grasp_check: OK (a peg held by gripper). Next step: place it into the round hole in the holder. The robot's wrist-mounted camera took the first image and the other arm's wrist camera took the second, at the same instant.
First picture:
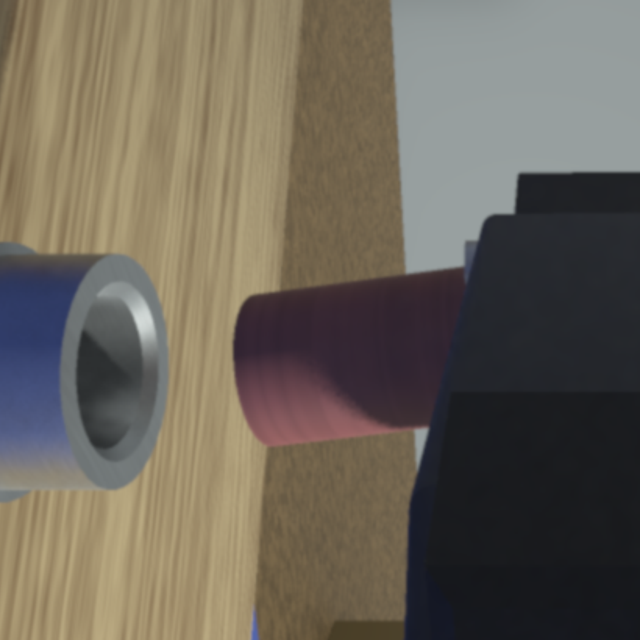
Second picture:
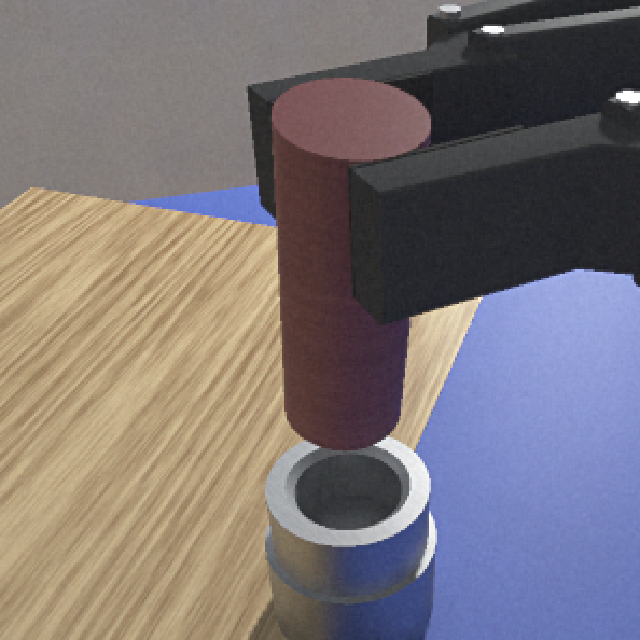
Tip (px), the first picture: x=265, y=369
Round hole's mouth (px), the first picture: x=121, y=371
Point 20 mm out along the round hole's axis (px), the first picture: x=242, y=370
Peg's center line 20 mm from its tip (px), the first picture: x=384, y=354
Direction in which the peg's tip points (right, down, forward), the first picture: [-0.99, 0.13, 0.09]
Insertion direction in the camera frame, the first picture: [-1.00, 0.00, 0.02]
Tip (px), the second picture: x=343, y=406
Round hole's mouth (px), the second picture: x=348, y=484
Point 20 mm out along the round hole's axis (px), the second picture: x=344, y=419
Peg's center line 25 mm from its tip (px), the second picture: x=345, y=318
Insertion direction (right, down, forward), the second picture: [-0.02, 0.74, 0.68]
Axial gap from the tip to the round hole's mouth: 23.7 mm
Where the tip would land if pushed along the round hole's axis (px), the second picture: x=347, y=484
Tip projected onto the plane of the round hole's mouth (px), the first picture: x=121, y=370
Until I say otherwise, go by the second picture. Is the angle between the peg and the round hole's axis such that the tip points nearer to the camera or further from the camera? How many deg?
Further, 8°
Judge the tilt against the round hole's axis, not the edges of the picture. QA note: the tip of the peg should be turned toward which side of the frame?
Right
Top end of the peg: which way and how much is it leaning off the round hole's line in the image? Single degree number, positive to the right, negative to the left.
3°
